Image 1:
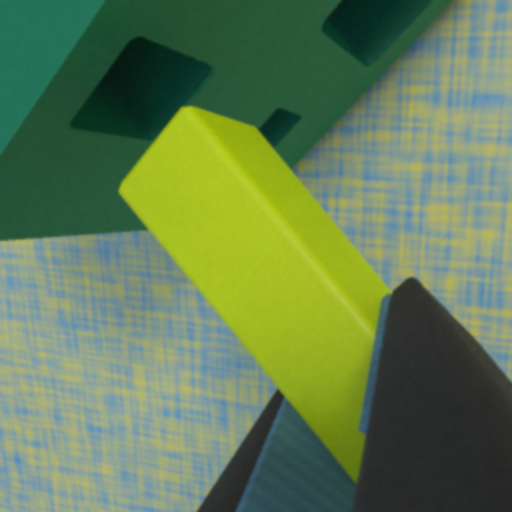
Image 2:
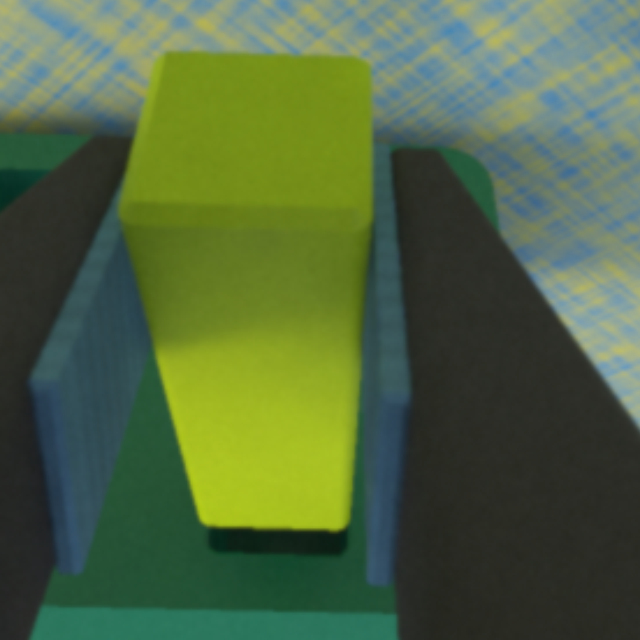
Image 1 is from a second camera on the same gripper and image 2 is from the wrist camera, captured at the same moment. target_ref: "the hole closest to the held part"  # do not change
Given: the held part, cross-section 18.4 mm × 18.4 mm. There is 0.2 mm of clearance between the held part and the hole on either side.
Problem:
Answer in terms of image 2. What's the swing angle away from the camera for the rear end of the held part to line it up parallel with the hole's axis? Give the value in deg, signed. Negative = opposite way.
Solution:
2

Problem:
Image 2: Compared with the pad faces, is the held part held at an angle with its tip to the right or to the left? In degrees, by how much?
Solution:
1° right

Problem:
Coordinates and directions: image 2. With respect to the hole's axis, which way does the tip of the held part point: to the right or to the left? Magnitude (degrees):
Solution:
1° right

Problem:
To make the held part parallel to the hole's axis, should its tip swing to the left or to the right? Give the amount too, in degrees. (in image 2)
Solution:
1° left

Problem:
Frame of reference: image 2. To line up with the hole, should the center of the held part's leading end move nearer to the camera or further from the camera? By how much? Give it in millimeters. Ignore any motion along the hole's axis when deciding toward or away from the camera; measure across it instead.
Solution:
2 mm further

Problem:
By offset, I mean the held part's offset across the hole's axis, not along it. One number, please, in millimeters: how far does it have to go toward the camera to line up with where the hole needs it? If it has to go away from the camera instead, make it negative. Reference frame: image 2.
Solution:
-2 mm

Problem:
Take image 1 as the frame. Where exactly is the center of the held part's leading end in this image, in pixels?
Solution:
[187, 153]

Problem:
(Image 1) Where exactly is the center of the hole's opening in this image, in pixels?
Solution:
[147, 97]

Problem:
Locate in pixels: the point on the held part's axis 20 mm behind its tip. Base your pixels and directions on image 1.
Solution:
[265, 247]

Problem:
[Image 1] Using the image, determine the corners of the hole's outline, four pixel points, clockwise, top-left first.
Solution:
[135, 35], [216, 69], [156, 143], [67, 129]

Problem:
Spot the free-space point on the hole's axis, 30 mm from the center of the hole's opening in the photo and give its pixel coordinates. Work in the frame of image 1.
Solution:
[263, 236]

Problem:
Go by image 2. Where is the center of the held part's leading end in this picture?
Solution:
[279, 456]

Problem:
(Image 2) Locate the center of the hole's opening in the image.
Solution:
[281, 482]

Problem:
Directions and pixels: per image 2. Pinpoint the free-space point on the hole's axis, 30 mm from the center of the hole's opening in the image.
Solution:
[278, 372]

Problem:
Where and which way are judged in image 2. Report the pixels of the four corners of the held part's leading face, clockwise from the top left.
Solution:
[224, 395], [342, 399], [339, 522], [209, 518]

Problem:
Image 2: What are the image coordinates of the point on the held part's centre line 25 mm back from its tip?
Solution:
[271, 361]

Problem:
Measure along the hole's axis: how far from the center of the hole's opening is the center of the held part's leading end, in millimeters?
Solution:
12 mm

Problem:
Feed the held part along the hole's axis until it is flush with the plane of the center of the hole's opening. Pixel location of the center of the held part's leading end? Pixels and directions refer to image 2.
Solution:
[280, 496]

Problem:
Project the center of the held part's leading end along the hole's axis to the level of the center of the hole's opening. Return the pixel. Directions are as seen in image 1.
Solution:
[139, 94]

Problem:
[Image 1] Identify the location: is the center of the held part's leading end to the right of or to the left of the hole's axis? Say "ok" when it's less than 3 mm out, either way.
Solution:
ok

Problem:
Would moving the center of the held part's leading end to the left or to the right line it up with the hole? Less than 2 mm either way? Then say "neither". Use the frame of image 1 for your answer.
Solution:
neither
